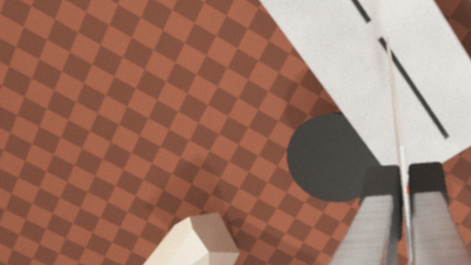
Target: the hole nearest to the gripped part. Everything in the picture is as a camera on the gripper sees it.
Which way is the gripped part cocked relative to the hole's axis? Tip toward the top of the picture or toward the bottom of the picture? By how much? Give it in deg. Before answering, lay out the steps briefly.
Tip at (393,107)
50 mm back along its center line: (402,176)
If it were straight, that would be at (390,161)
The difference has a component of 14.8 px toward the bottom of the picture
At about 3.37 px/mm, that's 14.8 / 3.37 = 4.4 mm
Its tail end leans asin(4.4 / 50) = 5° that way, so its tip points toward the top of the picture
Final answer: 5° up
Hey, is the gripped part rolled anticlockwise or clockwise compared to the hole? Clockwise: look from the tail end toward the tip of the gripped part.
clockwise
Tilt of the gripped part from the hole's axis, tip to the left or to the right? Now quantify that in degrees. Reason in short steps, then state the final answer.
Tip at (393,107)
50 mm back along its center line: (402,176)
If it were straight, that would be at (390,161)
The difference has a component of 11.6 px to the right
At about 3.68 px/mm, that's 11.6 / 3.68 = 3.2 mm
Its tail end leans asin(3.2 / 50) = 4° that way, so its tip points to the left
Final answer: 4° left
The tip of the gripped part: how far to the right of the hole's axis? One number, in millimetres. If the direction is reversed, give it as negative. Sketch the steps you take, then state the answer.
Tip at (393,107), hole at (415,90)
Gap along the axis ≈ 36.6 mm
Pushed straight in, it lands at (395,83)
Its miss has a component of 20.0 px to the left
Scale that way ≈ 2.24 px/mm
Offset = 20.0 / 2.24 = 8.9 mm
Final answer: -8.9
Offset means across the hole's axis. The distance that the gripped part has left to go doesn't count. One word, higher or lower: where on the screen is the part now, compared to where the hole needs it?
higher
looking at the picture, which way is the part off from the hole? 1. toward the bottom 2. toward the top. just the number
2
